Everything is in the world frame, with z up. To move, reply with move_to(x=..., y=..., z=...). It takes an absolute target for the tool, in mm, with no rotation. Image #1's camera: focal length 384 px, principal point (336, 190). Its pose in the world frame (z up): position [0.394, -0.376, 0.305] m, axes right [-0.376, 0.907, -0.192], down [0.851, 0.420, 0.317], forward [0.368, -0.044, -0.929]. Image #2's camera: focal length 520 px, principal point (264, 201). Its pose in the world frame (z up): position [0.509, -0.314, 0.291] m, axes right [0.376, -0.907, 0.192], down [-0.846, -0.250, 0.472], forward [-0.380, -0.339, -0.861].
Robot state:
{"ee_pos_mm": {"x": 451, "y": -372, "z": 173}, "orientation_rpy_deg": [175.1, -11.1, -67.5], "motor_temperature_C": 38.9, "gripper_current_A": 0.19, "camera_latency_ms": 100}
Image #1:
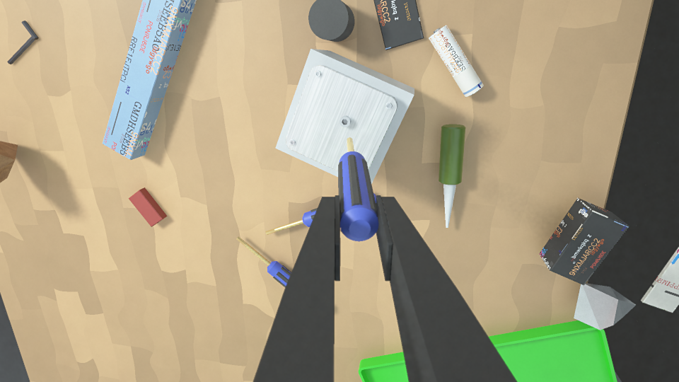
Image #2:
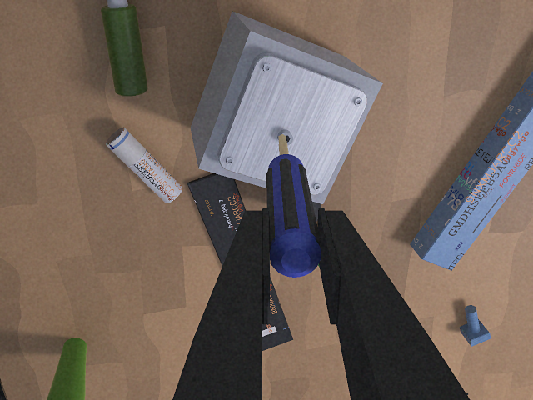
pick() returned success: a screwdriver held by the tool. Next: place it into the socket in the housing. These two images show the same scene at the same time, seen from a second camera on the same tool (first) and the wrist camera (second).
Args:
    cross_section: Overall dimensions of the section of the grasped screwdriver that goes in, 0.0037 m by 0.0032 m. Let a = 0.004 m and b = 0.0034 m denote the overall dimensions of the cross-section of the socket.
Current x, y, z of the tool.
{"x": 451, "y": -372, "z": 173}
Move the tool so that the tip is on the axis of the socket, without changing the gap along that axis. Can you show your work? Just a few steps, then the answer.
Now at {"x": 451, "y": -372, "z": 173}
Move by {"x": -5, "y": -8, "z": 0}
x: 451 - 5 = 446
y: -372 - 8 = -380
z: 173 + 0 = 173
Answer: move_to(x=446, y=-380, z=173)
